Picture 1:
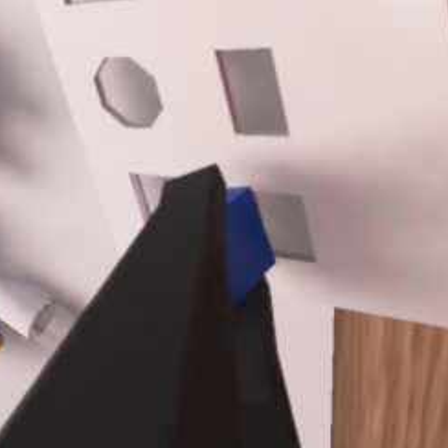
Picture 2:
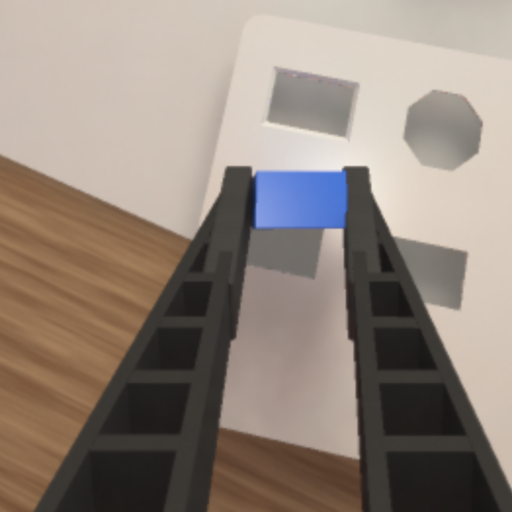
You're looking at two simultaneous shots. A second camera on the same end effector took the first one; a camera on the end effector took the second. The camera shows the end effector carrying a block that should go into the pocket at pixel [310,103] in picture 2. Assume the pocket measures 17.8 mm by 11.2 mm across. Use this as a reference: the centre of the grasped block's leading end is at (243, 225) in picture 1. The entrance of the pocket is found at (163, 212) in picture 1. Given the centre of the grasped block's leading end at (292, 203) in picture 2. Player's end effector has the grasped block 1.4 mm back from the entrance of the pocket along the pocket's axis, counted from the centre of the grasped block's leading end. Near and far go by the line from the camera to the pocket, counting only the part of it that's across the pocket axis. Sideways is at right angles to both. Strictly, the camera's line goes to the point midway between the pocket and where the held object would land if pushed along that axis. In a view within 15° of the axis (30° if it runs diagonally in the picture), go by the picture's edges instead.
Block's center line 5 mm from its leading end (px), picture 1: (230, 236)
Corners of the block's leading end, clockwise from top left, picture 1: (211, 189), (250, 185), (277, 262), (236, 262)
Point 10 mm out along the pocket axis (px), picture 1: (137, 238)
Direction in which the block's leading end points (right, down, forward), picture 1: [0.58, -0.31, 0.75]
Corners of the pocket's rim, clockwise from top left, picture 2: (276, 71), (354, 86), (345, 137), (265, 121)
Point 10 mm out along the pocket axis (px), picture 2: (308, 98)
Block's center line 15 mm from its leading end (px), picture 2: (297, 201)
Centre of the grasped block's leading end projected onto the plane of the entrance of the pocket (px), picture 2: (292, 203)
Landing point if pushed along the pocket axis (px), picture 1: (246, 221)
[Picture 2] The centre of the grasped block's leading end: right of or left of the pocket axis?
Left
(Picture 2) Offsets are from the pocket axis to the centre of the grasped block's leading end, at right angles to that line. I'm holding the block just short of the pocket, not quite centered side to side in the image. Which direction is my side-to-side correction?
Rightward.
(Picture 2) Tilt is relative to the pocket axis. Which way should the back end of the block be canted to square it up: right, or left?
It should be canted left.
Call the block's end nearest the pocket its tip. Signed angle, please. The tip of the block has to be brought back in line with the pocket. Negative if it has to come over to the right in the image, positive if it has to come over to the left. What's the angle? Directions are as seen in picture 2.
-7°
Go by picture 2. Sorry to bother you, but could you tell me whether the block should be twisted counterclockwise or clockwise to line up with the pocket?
Clockwise
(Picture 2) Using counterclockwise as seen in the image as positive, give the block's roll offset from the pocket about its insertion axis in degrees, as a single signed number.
11
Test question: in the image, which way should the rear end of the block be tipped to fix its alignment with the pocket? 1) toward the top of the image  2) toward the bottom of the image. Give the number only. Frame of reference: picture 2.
2
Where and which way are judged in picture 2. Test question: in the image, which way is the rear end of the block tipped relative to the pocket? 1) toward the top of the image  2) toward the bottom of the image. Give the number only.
1
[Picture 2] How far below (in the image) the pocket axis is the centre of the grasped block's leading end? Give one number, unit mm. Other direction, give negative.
21.0
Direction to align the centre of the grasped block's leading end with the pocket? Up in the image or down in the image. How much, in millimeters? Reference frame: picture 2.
21.0 mm up
